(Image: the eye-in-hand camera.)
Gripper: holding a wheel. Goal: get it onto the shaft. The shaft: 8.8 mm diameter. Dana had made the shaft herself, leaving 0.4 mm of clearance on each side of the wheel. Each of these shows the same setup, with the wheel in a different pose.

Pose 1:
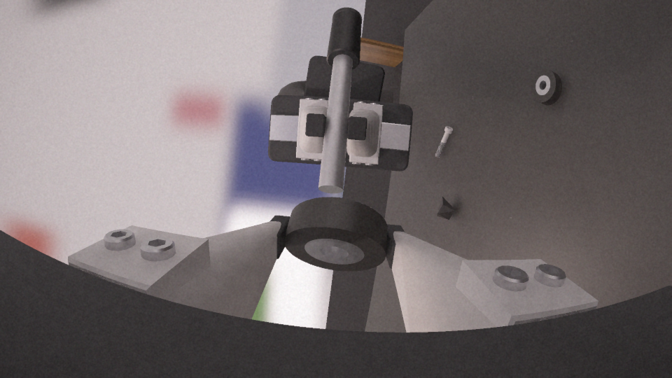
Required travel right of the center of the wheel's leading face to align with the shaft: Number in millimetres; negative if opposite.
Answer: -3.9
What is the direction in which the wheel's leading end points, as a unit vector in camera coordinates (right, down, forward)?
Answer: [0.14, -0.79, 0.59]
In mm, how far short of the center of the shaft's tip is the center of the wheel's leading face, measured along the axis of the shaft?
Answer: 11.4 mm

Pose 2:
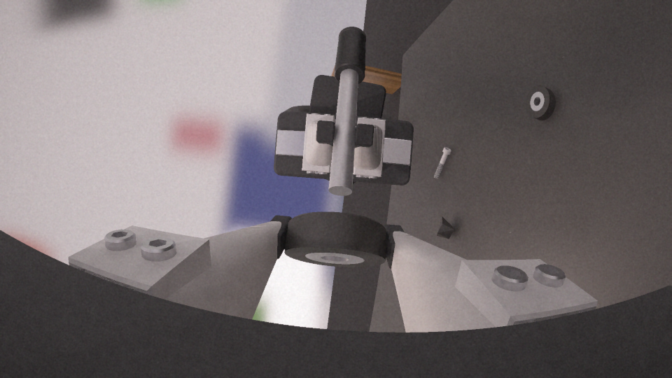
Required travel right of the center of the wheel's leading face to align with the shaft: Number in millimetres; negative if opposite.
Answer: 0.0
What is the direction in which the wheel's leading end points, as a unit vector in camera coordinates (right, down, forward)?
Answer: [0.08, -0.91, 0.41]
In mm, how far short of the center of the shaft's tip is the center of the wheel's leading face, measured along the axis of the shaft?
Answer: 14.2 mm

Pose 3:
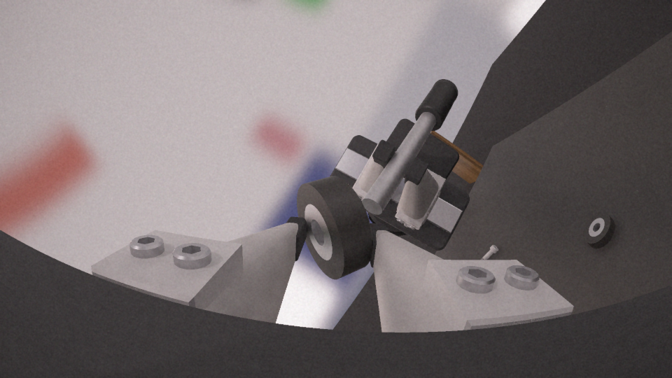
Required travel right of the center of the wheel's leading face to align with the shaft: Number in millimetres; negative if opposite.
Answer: 4.6
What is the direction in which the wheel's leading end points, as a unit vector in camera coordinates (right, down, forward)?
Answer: [0.86, -0.26, 0.44]
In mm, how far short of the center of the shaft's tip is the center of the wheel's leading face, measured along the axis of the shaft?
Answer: 11.7 mm
